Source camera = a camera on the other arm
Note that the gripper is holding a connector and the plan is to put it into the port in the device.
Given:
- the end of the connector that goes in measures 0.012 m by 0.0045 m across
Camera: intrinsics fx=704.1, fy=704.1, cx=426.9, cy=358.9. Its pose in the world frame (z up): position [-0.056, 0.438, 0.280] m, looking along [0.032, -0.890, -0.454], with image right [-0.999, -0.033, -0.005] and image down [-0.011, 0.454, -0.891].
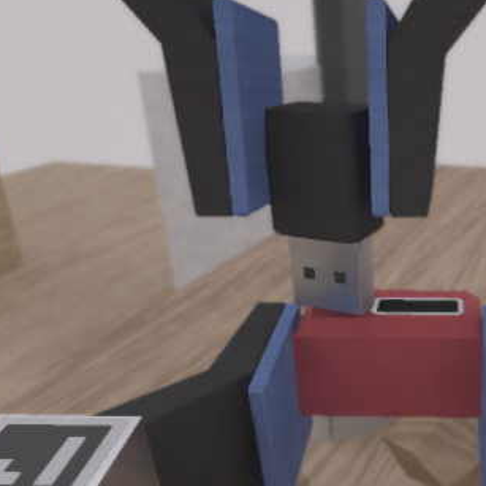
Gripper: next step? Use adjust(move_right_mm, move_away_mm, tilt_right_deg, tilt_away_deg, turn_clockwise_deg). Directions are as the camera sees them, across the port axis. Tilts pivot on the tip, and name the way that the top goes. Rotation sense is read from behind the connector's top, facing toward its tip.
adjust(13.0, 0.7, 0, 0, -21)
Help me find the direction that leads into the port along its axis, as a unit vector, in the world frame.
[0.00, 0.00, -1.00]
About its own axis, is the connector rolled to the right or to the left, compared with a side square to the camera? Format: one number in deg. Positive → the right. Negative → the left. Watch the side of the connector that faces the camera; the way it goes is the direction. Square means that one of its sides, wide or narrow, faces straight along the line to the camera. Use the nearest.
-31
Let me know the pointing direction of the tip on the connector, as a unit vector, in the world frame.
[0.00, 0.00, -1.00]
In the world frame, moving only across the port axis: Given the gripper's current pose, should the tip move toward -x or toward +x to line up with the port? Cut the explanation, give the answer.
-x
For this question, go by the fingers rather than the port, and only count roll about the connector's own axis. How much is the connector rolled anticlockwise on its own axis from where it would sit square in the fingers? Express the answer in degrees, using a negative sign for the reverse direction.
-21
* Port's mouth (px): (417, 306)
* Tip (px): (334, 305)
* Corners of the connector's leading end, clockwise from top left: (293, 304), (308, 294), (375, 305), (362, 316)
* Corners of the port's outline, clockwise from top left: (379, 299), (457, 300), (458, 313), (376, 312)
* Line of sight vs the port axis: 67°
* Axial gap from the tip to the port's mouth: 0.9 mm
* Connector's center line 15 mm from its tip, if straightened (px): (327, 210)
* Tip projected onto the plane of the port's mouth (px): (334, 310)
